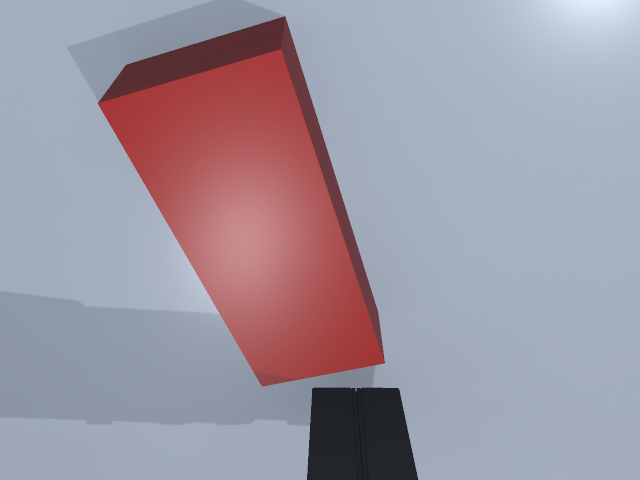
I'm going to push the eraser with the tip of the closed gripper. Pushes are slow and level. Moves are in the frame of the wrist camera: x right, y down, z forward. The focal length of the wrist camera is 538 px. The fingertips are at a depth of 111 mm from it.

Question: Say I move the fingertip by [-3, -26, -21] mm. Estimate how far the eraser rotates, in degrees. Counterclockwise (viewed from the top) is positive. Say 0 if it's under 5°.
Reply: 6
